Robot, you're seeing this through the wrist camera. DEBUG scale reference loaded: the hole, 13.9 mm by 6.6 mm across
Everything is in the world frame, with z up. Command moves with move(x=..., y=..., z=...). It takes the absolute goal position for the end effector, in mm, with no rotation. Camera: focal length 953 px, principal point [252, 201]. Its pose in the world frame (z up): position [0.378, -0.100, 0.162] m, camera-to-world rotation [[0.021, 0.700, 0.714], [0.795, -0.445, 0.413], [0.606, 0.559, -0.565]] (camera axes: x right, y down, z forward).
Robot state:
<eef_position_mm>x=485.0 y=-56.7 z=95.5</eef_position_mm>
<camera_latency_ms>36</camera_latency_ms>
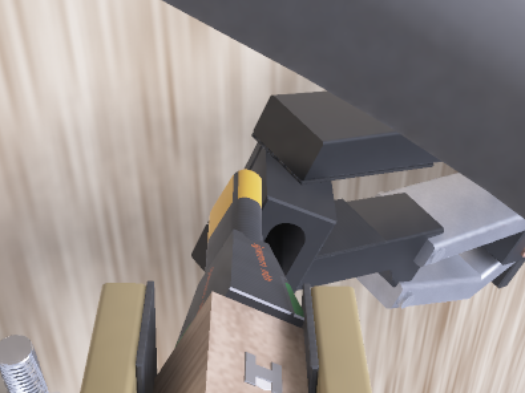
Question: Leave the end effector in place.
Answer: move(x=485.0, y=-56.7, z=95.5)

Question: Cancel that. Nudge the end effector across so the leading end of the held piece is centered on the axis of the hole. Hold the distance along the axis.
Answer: move(x=496.9, y=-52.8, z=101.8)
